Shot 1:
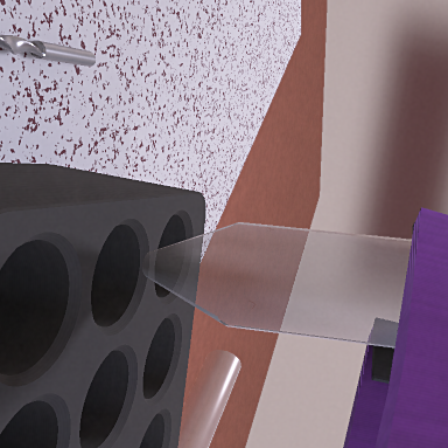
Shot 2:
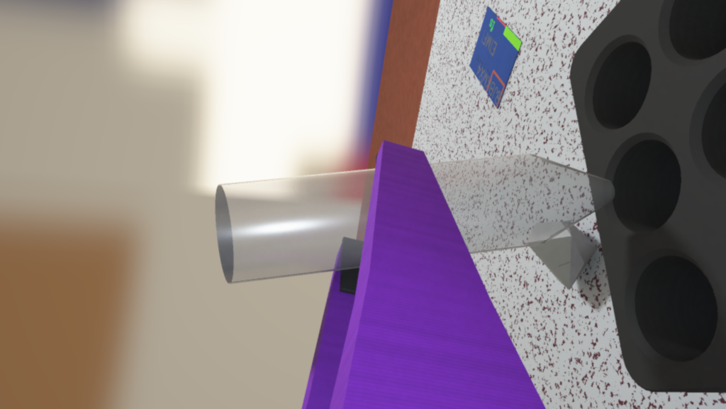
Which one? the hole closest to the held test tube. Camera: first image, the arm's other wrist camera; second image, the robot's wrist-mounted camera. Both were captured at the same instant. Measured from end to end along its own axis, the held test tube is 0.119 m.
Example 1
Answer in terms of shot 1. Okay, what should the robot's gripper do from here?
Swing the held test tube's tail end 3° toward the bottom of the picture and 10° to the far side, pivoting on its tip. Shift the held test tube 4.7 mm toward the bottom of the picture and 1.4 mm to the far side. Then slide it straight in.
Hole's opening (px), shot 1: (123, 277)
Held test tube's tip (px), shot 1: (149, 264)
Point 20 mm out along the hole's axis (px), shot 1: (194, 289)
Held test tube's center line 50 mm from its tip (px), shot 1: (322, 284)
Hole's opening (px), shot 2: (637, 186)
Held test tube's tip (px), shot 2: (607, 191)
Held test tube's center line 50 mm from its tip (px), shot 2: (457, 207)
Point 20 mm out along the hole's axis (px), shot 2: (579, 180)
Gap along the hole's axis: 7.1 mm
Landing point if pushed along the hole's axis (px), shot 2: (627, 192)
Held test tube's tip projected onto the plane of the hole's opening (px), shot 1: (124, 260)
